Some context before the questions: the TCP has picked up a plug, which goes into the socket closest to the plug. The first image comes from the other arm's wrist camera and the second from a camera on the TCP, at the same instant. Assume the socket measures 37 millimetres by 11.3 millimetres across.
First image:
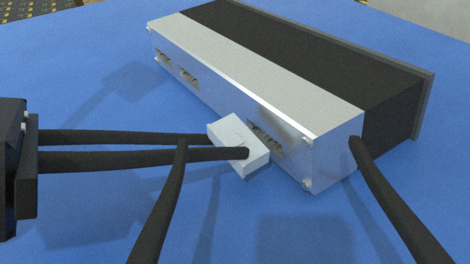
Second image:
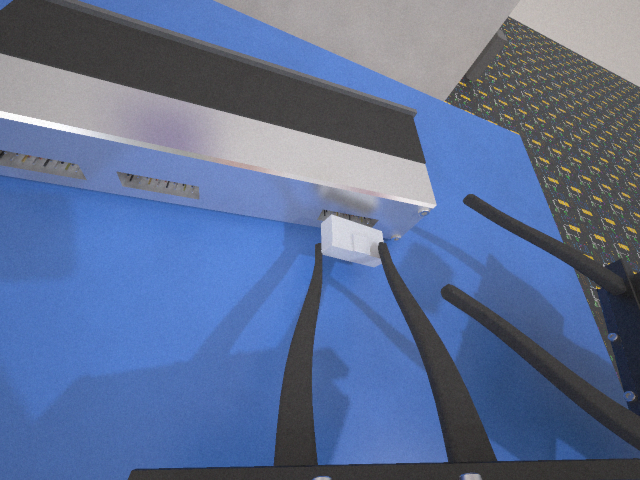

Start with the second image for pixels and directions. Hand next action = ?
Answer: Roll the plug 13 degrees counterclockwise, as seen from its tail end. Move the plug 2 mm left and 5 mm away from the camera. Then guide it straight in.

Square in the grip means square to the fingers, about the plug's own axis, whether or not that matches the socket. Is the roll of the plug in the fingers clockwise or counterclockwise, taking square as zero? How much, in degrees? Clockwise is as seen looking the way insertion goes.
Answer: Clockwise, 32 degrees
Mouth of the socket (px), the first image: (263, 137)
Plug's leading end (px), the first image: (250, 136)
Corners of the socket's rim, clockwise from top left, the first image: (246, 117), (282, 145), (282, 159), (247, 131)
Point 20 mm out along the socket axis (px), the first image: (237, 151)
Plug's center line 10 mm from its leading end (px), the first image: (237, 143)
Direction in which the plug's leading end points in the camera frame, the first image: [0.82, -0.43, 0.37]
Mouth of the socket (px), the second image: (348, 219)
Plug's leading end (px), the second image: (352, 227)
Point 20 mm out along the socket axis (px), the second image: (350, 248)
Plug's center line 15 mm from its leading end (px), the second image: (354, 249)
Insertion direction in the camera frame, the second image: [-0.02, -0.86, 0.51]
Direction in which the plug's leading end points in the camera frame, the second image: [-0.02, -0.88, 0.48]
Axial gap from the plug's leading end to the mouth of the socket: 9 mm
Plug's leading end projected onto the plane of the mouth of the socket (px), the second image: (351, 214)
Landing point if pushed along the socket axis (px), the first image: (262, 130)

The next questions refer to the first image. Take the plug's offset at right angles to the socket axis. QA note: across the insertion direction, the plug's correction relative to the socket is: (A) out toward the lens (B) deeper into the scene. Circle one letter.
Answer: B

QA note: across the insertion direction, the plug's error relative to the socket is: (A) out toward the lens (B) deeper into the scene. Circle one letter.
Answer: A
